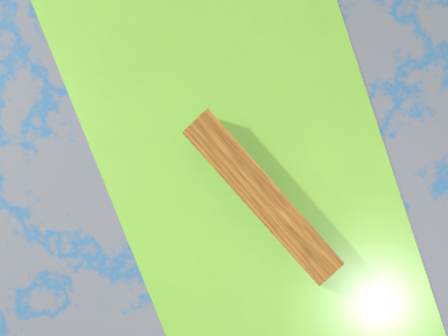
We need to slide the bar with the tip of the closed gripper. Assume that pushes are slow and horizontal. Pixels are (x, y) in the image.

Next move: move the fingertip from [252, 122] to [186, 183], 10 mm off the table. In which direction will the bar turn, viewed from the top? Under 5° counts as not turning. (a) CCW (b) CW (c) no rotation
a
